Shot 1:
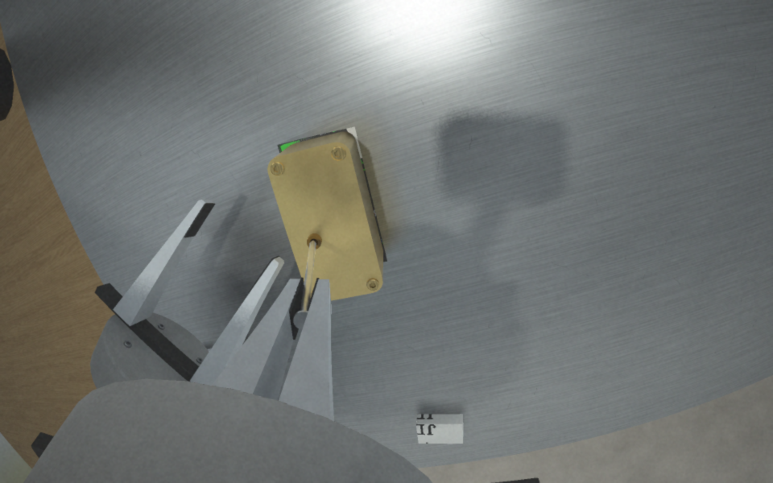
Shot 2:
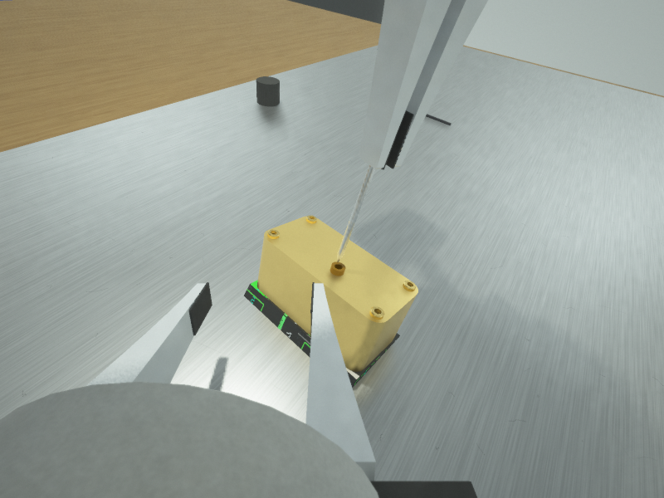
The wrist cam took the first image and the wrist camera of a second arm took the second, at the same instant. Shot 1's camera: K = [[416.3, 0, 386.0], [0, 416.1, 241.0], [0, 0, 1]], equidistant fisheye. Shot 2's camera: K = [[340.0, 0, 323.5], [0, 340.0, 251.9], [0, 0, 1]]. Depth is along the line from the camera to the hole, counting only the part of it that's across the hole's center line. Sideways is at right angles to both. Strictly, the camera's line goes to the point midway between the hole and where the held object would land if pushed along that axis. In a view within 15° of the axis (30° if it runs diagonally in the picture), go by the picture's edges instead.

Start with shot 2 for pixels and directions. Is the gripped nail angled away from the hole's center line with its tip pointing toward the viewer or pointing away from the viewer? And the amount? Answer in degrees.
7° toward
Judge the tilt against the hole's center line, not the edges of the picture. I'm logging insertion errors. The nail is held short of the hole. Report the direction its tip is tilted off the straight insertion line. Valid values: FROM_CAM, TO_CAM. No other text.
TO_CAM
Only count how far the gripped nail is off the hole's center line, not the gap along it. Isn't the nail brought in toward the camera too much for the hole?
No
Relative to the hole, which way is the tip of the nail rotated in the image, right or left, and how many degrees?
Left, 2 degrees
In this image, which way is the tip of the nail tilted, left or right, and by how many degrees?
Left, 2 degrees
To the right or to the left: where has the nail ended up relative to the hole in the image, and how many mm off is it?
To the left, 1.1 mm
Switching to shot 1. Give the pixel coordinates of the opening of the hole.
(313, 242)
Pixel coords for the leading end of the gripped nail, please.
(313, 240)
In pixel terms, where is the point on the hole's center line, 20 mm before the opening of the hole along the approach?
(306, 259)
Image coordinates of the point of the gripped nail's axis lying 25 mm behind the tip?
(310, 259)
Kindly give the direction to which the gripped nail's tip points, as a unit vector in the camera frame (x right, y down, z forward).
[-0.12, -0.34, 0.93]
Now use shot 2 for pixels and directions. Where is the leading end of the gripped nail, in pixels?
(337, 262)
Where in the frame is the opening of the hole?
(338, 266)
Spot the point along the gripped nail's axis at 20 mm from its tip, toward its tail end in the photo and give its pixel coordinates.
(350, 228)
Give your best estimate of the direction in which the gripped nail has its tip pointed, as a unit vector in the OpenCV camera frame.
[-0.28, 0.83, 0.48]
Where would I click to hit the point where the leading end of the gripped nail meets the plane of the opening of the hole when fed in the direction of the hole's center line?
(336, 264)
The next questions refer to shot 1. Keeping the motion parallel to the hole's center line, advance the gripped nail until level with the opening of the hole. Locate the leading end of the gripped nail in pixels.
(313, 239)
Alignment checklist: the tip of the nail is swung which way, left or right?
left
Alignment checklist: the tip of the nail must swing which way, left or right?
right
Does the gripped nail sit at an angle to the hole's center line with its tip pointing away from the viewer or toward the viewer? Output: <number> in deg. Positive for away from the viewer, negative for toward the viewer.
+6
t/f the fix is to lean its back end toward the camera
false
